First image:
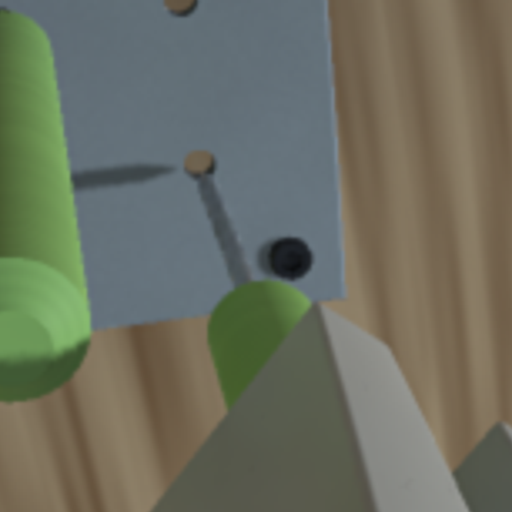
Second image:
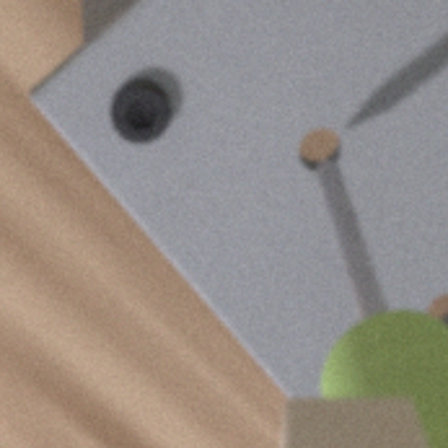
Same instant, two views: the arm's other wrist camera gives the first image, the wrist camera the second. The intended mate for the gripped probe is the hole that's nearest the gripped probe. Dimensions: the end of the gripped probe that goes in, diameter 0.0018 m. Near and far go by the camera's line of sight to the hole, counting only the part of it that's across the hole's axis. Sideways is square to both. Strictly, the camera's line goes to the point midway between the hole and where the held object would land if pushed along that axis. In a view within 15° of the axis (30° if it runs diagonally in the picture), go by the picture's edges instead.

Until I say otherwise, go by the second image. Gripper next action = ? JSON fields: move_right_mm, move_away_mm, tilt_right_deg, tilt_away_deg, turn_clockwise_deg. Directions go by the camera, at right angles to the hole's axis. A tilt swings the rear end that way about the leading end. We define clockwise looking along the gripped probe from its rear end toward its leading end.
{"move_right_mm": 0.0, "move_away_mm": 0.1, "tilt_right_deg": 0, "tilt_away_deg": 0, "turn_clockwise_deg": 0}
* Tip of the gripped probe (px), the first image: [202, 173]
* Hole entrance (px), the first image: [199, 165]
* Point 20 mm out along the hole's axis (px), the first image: [230, 245]
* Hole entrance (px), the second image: [320, 150]
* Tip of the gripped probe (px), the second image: [323, 159]
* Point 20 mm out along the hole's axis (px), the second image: [358, 262]
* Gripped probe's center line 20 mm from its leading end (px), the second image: [361, 275]
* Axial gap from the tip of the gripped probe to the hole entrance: 2.1 mm
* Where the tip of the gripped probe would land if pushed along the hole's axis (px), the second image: [319, 149]
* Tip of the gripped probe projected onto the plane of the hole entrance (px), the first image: [199, 166]
